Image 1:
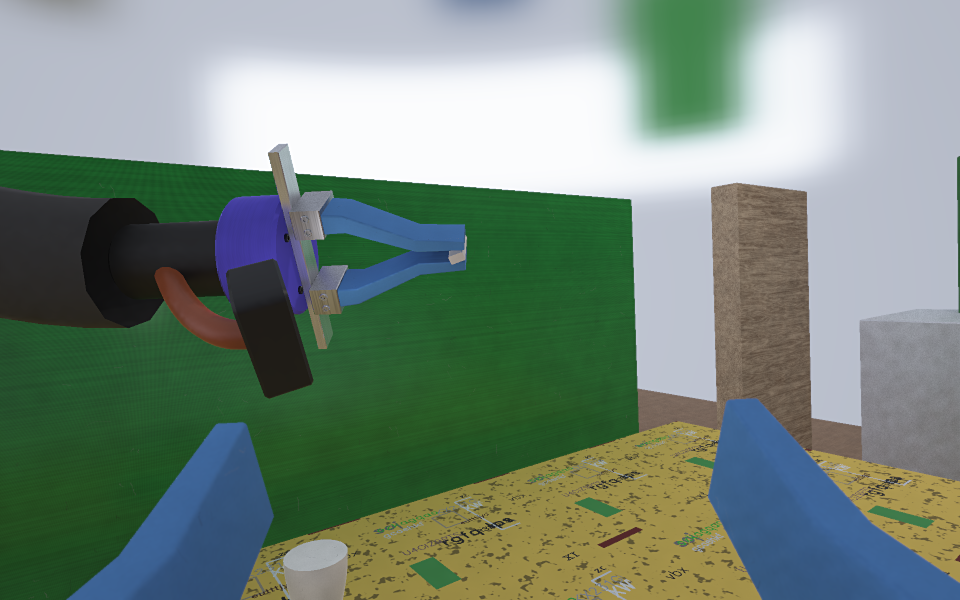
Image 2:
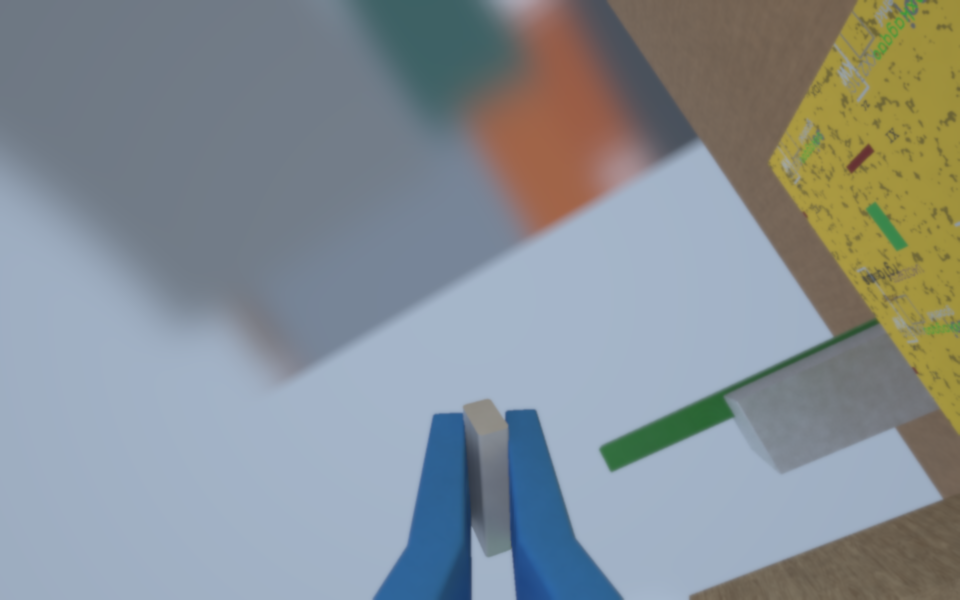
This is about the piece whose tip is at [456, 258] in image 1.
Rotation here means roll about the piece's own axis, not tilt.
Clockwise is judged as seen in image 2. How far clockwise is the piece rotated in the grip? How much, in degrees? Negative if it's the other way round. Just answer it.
-19
